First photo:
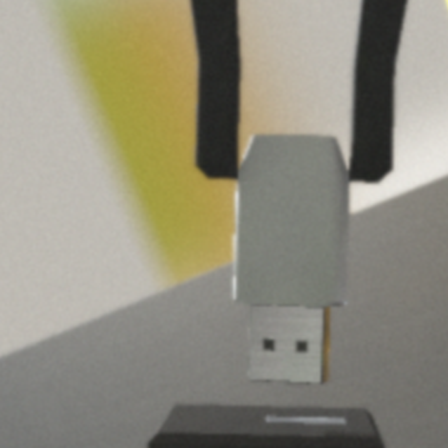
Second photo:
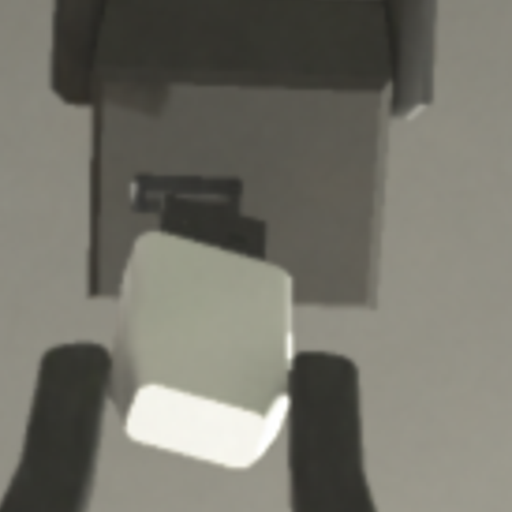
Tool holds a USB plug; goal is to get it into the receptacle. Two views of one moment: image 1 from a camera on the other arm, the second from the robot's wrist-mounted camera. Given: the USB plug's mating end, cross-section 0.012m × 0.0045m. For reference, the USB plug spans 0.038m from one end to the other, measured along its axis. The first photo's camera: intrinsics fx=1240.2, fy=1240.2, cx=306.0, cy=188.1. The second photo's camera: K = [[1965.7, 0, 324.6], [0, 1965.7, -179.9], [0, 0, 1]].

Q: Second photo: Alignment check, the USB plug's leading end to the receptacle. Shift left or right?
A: left
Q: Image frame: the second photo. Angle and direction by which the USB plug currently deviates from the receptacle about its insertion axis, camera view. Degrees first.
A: 16° clockwise
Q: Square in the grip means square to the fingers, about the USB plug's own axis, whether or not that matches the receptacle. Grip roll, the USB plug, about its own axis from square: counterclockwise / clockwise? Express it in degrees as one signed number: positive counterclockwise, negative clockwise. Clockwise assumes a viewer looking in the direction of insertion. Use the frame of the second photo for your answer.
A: -16
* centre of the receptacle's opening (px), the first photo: [305, 420]
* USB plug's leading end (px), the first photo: [288, 381]
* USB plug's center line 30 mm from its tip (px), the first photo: [293, 188]
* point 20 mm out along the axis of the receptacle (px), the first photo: [309, 291]
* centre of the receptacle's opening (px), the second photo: [187, 195]
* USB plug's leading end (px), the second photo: [210, 223]
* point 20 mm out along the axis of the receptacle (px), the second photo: [179, 286]
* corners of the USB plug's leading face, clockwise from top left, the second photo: [165, 191], [267, 221], [254, 254], [153, 225]
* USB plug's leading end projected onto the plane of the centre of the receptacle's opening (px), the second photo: [212, 197]
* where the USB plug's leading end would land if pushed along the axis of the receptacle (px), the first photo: [287, 419]
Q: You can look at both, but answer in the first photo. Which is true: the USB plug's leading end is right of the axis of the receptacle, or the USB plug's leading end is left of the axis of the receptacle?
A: left
